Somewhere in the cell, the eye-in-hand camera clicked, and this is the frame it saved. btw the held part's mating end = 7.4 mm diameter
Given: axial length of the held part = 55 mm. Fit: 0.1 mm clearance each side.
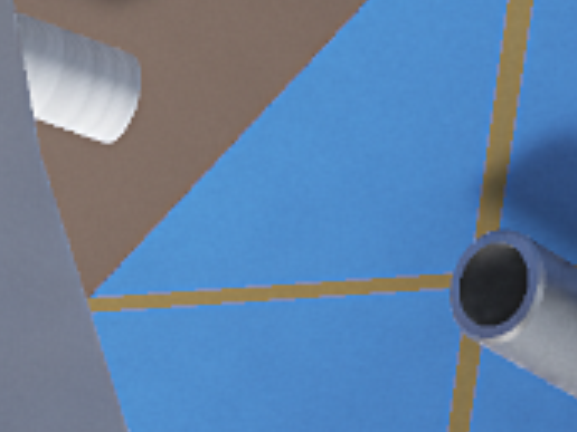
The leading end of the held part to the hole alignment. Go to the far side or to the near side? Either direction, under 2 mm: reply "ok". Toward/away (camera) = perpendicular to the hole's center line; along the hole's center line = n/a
ok
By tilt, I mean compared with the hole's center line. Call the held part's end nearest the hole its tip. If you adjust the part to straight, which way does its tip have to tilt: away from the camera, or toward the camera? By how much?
Away from the camera, 6 degrees
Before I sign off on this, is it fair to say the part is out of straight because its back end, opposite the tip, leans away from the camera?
Yes
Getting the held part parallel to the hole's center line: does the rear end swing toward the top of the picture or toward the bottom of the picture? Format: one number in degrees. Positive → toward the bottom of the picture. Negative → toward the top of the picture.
-9
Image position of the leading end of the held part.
x=116, y=97
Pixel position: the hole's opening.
x=493, y=284
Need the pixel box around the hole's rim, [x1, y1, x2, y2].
[458, 242, 528, 326]
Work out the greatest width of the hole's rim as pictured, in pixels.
86
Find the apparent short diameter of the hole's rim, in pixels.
67
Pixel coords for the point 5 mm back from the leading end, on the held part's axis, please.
x=63, y=78
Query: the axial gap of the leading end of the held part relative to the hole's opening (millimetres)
43.9
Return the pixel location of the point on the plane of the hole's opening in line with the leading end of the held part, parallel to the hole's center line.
x=487, y=307
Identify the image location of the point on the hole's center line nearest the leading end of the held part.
x=125, y=72
